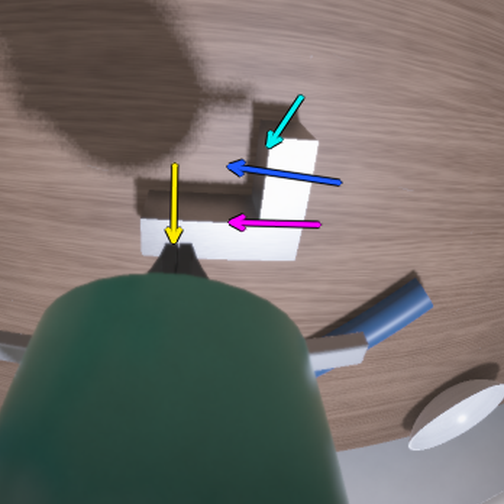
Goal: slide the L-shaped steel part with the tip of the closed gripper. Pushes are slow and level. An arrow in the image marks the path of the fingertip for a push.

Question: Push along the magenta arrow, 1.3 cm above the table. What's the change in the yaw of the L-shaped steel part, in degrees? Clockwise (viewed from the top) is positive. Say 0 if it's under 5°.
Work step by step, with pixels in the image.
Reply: The push goes from [318, 224] to [231, 222].
In the image, it goes mostly left.
The center of mass is at [240, 206].
The push's line passes below the center of mass.
Pushing left, below the center of mass, turns it clockwise.
Answer: 26
